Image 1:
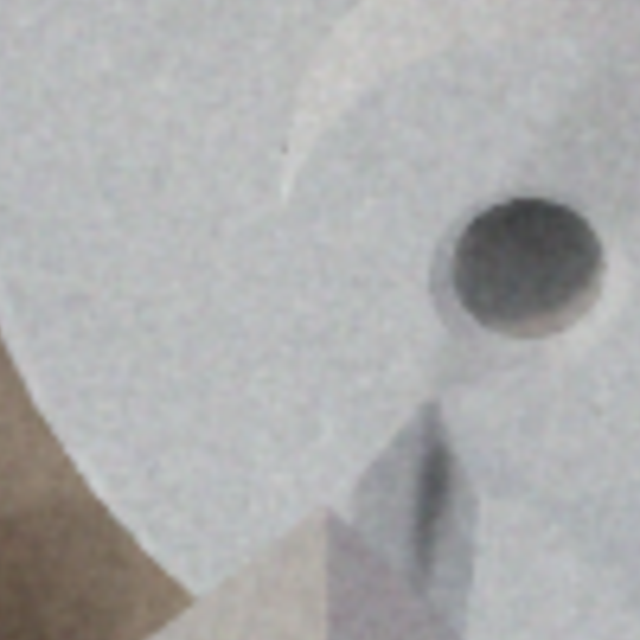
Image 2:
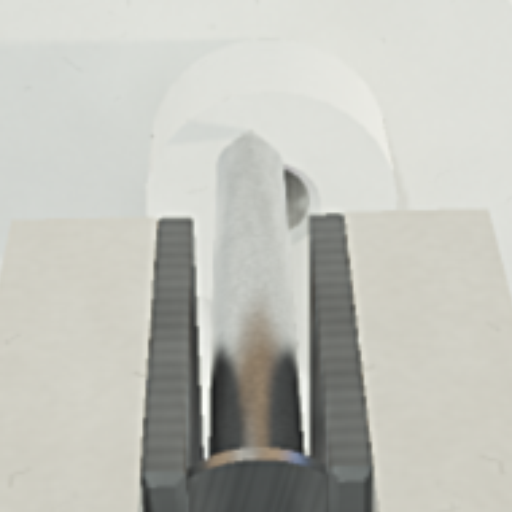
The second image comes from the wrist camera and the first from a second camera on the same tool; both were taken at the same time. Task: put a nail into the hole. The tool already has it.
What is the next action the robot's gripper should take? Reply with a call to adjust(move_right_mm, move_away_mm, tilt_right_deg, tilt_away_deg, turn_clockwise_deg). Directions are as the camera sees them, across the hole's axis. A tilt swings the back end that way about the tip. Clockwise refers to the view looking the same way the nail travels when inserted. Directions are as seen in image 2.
adjust(1.6, 6.9, 0, 5, 0)
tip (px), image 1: [429, 406]
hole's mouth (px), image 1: [529, 279]
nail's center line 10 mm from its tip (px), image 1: [410, 538]
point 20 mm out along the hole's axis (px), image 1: [537, 522]
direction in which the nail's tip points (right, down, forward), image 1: [0.07, -0.59, 0.80]
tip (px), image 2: [248, 133]
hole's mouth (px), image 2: [271, 206]
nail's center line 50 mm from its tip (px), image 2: [256, 458]
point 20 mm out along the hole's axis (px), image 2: [278, 335]
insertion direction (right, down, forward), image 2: [-0.04, -0.47, 0.88]
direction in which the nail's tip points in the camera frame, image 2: [-0.03, -0.40, 0.92]
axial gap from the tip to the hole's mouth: 0.2 mm
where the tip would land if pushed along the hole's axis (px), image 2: [248, 133]
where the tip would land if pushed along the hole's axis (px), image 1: [430, 404]

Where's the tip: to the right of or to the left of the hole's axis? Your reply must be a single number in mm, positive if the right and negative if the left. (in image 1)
-4.1
